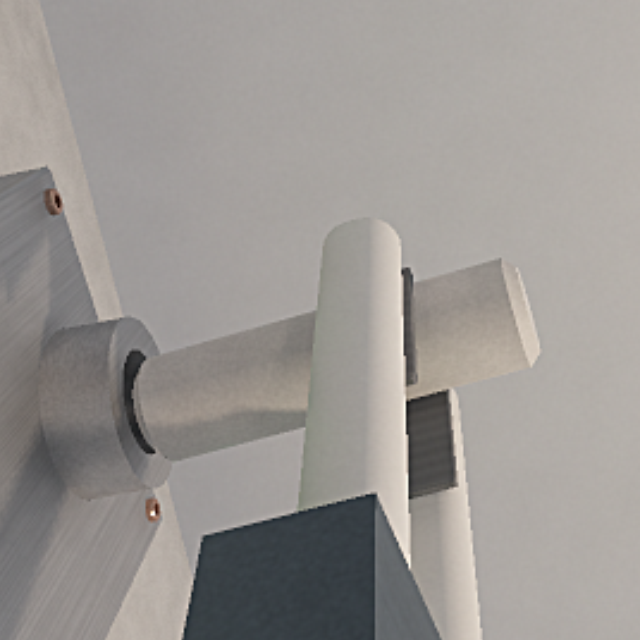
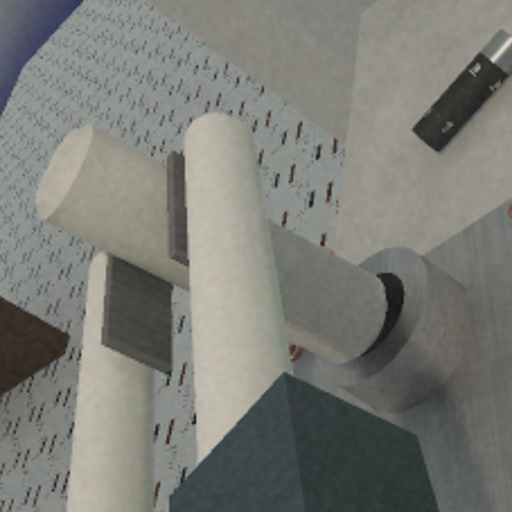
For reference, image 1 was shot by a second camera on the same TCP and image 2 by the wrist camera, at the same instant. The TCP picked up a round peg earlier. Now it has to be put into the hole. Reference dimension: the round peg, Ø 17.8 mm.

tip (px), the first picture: (152, 412)
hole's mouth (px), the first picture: (144, 401)
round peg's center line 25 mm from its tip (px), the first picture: (293, 373)
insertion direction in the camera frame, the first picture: [-0.98, 0.18, 0.10]
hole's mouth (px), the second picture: (369, 314)
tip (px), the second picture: (362, 323)
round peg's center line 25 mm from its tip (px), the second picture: (251, 266)
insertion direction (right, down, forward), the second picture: [0.79, 0.51, 0.34]
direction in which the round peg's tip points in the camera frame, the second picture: [0.85, 0.44, 0.30]
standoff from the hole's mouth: 2.4 mm
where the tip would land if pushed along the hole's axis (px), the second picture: (371, 329)
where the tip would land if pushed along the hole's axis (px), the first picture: (138, 414)
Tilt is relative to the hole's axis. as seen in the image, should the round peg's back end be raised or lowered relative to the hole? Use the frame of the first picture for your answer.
it should be lowered.
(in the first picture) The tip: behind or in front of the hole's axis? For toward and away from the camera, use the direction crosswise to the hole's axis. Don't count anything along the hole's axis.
in front
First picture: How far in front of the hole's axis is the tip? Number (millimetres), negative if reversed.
+3.5
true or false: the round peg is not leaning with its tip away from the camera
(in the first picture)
false
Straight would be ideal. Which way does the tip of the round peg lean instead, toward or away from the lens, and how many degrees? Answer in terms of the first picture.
Away from the lens, 3°
